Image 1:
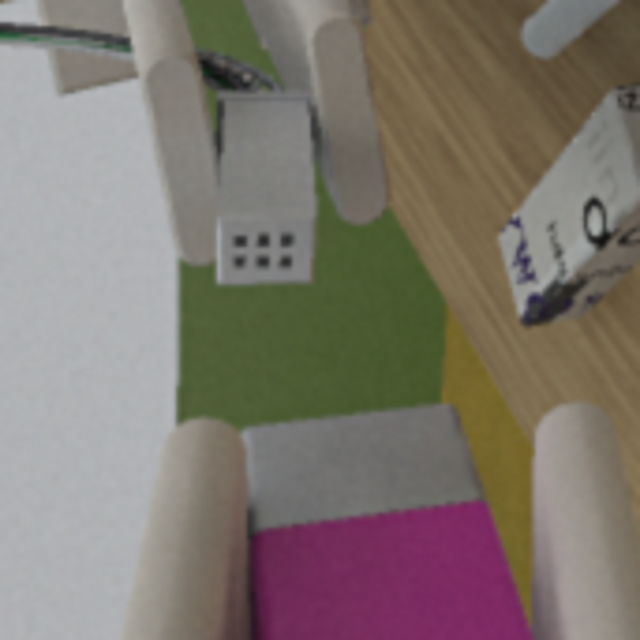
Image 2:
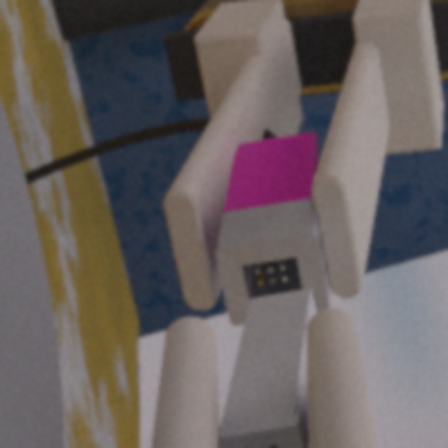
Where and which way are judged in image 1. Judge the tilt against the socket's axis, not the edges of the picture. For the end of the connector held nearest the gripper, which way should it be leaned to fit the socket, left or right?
left
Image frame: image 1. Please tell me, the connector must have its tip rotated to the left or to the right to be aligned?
To the right.
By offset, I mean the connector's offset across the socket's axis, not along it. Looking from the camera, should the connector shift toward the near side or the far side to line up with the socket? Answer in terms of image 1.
Far side
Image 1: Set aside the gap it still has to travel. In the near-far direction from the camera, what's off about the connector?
It's too near the camera.
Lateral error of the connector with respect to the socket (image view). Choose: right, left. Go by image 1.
Left
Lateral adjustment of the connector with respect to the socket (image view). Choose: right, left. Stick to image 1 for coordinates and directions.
Right
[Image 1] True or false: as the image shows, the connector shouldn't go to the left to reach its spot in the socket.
True
